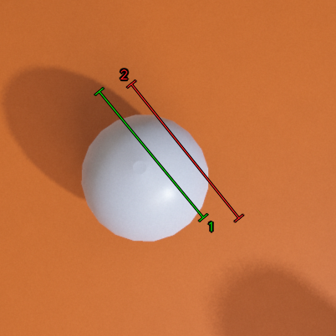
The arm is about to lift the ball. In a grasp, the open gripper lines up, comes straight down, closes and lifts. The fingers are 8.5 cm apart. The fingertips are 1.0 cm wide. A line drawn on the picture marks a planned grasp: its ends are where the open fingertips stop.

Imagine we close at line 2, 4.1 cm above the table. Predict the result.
It slips out of the fingers as they lift.
